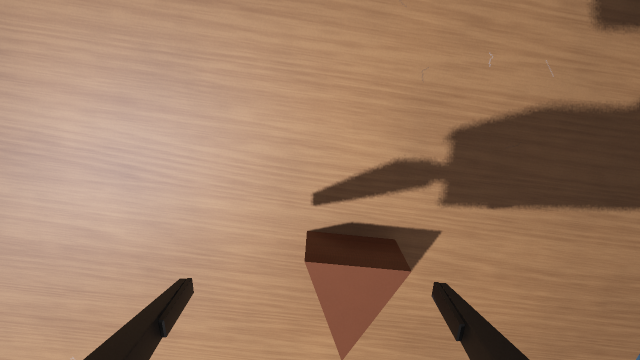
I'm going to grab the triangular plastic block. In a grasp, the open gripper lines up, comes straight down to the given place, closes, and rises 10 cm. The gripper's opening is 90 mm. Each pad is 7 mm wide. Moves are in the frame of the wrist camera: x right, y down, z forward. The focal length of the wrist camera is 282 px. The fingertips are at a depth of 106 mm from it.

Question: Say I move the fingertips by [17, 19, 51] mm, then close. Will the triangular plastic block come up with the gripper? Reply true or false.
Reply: true

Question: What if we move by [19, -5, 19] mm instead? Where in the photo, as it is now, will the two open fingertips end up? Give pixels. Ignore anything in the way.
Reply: [256, 257] and [458, 261]

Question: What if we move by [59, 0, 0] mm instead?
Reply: [350, 284] and [587, 288]

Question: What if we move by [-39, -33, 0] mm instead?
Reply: [88, 197] and [328, 202]

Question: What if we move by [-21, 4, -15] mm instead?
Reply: [107, 315] and [387, 319]
